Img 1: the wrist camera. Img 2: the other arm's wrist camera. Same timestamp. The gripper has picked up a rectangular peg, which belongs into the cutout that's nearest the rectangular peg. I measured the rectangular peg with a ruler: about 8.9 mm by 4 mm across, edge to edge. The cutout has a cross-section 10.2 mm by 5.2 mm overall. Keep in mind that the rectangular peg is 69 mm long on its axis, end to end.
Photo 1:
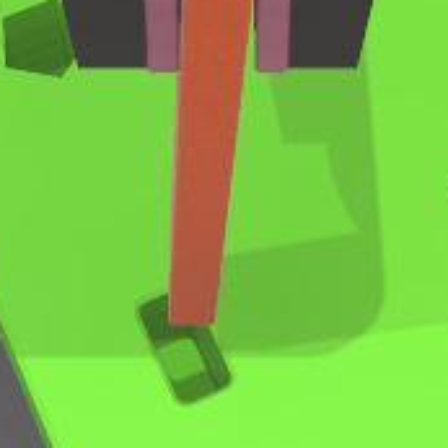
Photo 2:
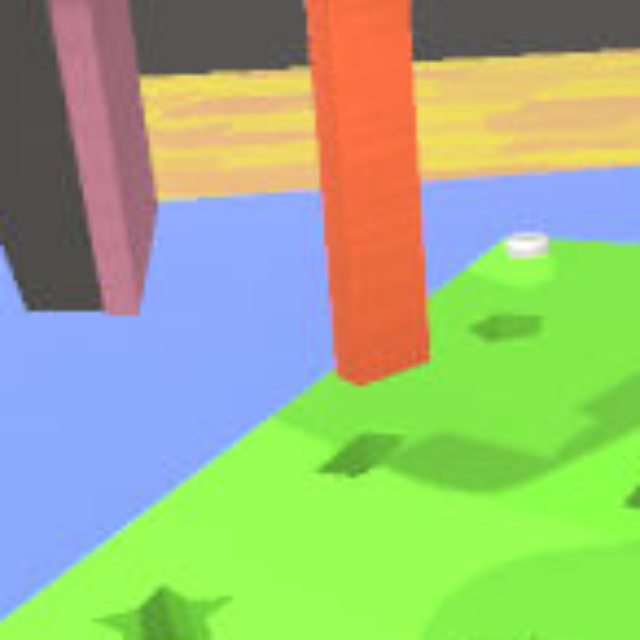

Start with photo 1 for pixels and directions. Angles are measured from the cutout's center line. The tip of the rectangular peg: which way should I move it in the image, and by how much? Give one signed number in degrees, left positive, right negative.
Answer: -3°
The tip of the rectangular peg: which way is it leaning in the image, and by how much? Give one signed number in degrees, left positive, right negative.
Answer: 3°
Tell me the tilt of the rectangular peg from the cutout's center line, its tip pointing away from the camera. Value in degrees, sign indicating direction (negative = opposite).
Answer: -1
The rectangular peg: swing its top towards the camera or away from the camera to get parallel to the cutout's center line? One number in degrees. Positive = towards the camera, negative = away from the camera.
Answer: 1
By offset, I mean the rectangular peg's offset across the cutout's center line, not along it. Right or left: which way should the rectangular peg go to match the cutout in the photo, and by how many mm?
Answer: Left, 0.9 mm
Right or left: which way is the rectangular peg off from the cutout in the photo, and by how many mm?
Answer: Right, 0.9 mm
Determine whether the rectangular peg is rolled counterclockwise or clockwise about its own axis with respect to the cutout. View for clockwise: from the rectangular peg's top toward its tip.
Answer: Clockwise
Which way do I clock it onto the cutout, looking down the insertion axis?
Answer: Counterclockwise
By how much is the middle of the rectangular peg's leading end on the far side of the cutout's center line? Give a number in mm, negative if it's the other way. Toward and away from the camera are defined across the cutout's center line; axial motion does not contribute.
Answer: 3.2
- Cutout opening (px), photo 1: [184, 342]
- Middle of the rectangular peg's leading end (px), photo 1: [192, 277]
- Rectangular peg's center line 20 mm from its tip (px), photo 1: [200, 175]
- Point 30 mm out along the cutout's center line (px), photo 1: [177, 208]
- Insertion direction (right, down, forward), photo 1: [0.00, 0.46, 0.89]
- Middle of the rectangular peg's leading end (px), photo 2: [383, 369]
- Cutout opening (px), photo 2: [361, 451]
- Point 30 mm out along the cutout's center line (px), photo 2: [324, 153]
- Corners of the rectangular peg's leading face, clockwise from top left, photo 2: [334, 377], [407, 351], [432, 362], [359, 389]
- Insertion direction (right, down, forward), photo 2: [0.10, 0.93, 0.35]
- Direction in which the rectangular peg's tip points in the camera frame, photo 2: [0.05, 0.93, 0.37]
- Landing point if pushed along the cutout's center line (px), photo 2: [392, 442]
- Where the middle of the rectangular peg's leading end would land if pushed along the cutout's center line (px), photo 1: [193, 308]
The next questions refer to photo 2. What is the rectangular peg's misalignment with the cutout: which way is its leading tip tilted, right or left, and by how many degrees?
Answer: Left, 2 degrees
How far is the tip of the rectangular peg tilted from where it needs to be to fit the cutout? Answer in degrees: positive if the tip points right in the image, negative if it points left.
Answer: -2°
